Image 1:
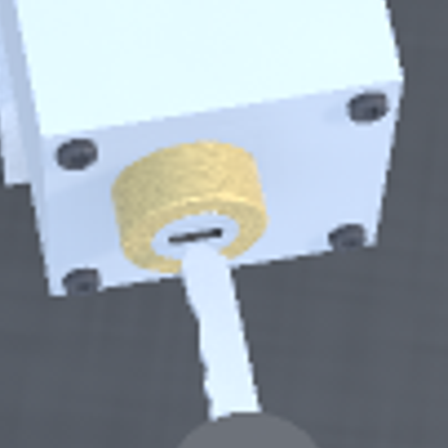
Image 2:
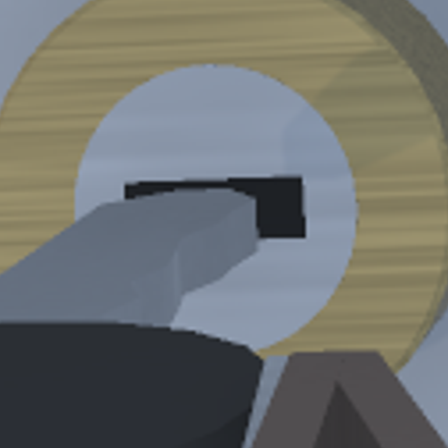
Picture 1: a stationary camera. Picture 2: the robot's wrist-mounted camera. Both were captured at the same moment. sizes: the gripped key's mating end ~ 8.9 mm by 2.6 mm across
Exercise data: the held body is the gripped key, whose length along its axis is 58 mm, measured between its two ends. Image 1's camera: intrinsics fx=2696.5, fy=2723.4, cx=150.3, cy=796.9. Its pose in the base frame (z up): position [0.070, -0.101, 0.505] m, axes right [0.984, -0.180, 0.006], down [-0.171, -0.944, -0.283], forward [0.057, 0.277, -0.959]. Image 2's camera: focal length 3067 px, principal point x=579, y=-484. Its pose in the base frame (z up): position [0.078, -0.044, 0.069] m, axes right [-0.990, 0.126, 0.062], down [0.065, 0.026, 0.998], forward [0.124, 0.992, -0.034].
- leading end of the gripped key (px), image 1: x=197, y=249
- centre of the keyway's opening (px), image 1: x=195, y=236
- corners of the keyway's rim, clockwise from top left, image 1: x=167, y=236, x=223, y=227, x=222, y=236, x=167, y=245
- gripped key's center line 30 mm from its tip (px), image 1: x=231, y=413
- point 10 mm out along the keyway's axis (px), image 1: x=206, y=290
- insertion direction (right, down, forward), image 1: [-0.18, -0.94, 0.28]
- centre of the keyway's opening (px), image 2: x=214, y=209
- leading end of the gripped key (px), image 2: x=204, y=215
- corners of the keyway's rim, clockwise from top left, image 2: x=123, y=182, x=302, y=175, x=306, y=237, x=127, y=244
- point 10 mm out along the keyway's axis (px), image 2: x=164, y=251
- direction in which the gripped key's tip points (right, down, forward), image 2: [0.13, 0.03, 0.99]
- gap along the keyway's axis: 2.3 mm
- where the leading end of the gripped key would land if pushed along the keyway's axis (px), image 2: x=215, y=206
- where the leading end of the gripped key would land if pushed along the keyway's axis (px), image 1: x=195, y=237
